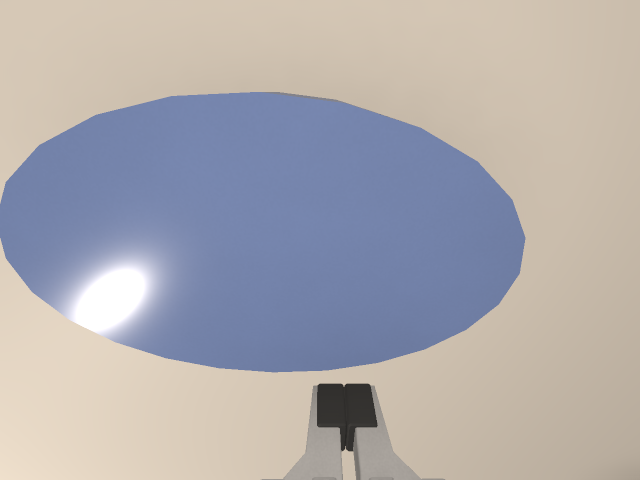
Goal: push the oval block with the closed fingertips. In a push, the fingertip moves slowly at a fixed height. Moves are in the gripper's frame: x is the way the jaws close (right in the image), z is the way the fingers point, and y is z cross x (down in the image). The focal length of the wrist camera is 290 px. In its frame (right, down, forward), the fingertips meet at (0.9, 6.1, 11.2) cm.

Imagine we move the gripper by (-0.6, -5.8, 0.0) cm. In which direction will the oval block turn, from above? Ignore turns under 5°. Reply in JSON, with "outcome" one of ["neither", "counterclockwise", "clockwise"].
{"outcome": "counterclockwise"}
